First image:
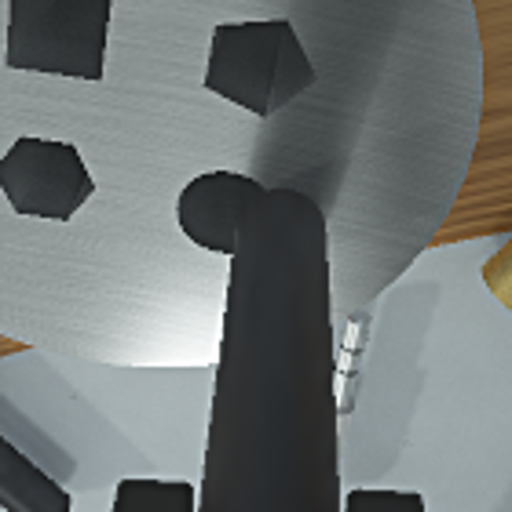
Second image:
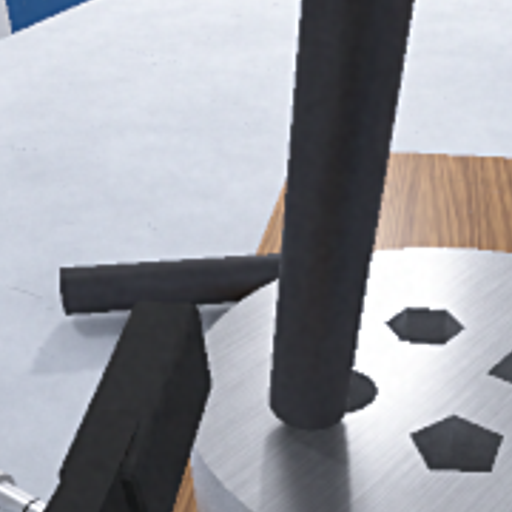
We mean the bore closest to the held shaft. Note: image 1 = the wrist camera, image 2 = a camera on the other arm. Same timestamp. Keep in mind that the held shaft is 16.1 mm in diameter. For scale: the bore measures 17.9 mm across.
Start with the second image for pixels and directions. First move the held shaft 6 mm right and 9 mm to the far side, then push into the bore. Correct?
No. Tilt the held shaft's tail end 6° left and 7° to the far side, pivoting on its tip. Then make that move, and guide it straight in.
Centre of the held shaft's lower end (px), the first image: [280, 229]
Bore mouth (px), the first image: [225, 213]
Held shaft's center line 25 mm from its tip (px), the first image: [278, 291]
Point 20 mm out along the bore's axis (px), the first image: [211, 274]
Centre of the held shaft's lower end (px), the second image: [308, 402]
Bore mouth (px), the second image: [336, 390]
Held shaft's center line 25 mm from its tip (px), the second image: [320, 303]
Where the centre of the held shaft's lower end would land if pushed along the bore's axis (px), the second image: [308, 414]
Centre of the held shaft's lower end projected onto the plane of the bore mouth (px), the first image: [282, 220]
